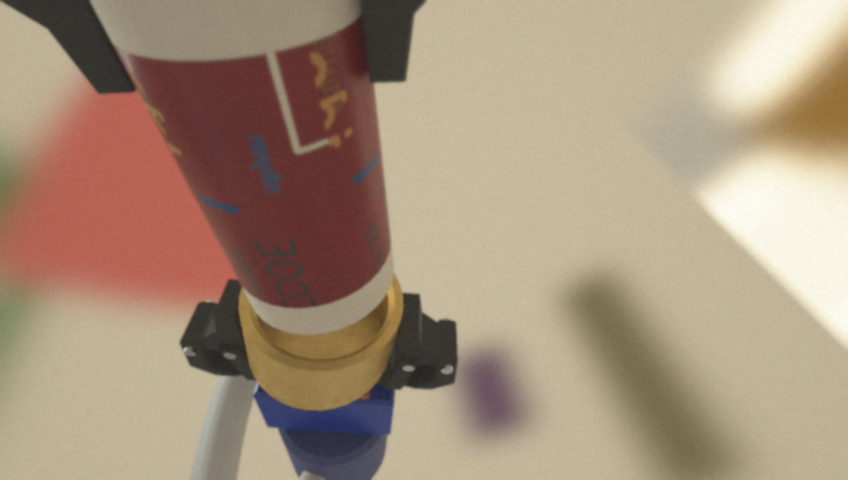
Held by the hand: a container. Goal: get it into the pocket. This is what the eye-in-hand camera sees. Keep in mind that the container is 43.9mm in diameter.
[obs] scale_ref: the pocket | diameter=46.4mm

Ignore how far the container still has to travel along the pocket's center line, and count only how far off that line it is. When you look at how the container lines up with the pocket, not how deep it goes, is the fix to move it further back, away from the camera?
Yes
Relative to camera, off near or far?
Near
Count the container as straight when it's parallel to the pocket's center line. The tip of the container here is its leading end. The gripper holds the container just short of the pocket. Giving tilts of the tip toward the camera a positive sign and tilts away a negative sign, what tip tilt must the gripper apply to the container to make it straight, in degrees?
-2°
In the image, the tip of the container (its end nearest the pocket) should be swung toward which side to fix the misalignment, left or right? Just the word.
left
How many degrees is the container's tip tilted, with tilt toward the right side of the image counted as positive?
13°
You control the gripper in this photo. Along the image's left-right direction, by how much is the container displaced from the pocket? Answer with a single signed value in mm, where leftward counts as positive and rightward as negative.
+0.8 mm
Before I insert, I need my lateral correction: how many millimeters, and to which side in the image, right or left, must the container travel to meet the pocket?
0.8 mm, right
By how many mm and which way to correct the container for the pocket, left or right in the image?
0.8 mm right
